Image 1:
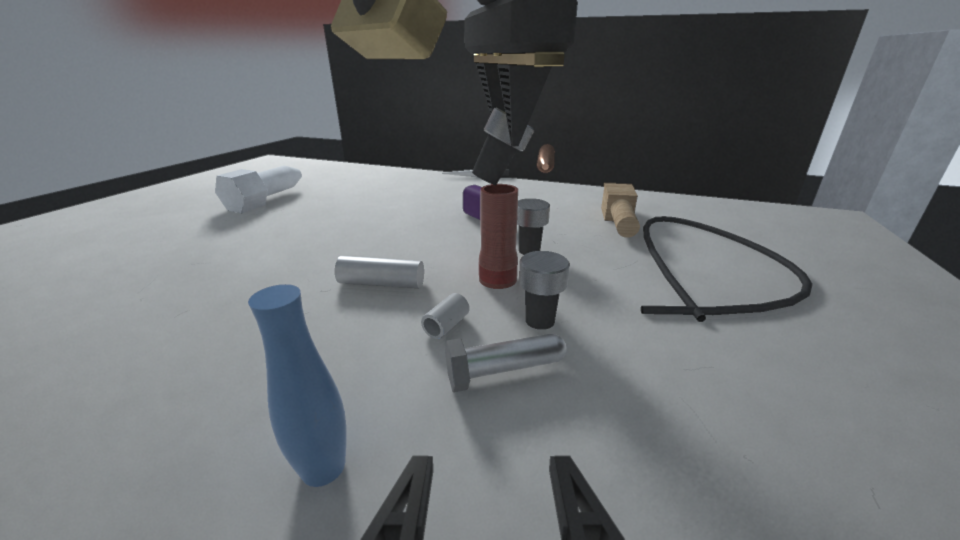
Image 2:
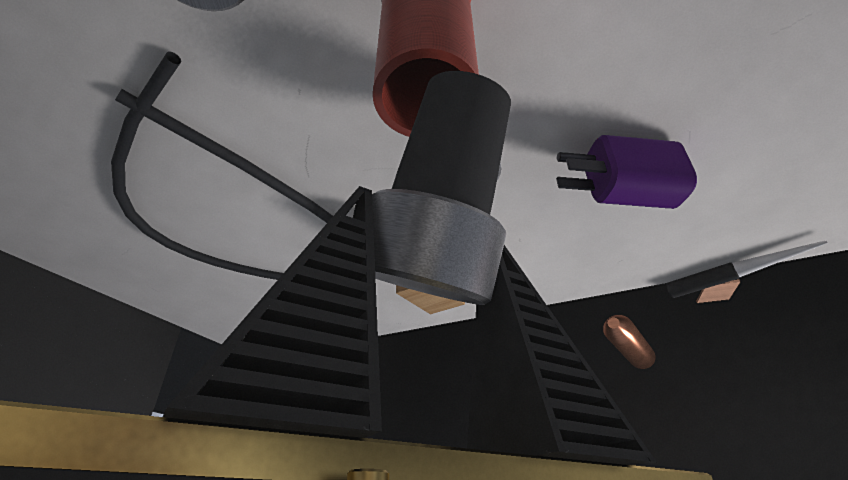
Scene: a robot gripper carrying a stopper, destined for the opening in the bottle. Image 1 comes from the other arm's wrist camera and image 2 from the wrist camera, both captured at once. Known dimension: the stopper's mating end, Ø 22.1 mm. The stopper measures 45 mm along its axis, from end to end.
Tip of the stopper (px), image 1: (484, 178)
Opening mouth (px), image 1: (499, 188)
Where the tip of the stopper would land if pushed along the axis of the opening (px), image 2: (467, 78)
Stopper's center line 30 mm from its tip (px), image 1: (504, 139)
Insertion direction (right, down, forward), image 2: [0.00, -0.83, 0.56]
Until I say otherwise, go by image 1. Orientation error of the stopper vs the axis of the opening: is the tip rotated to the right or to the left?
Left
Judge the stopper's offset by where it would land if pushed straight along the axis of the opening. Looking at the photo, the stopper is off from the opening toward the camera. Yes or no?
No
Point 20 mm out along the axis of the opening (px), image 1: (500, 160)
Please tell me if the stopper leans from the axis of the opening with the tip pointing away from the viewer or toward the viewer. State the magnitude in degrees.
Toward, 7°
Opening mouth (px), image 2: (426, 98)
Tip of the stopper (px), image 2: (468, 96)
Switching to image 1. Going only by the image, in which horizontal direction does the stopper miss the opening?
Leftward
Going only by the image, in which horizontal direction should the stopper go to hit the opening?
Rightward
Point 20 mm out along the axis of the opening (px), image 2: (426, 156)
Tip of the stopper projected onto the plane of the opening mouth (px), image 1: (484, 187)
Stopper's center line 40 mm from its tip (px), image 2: (424, 263)
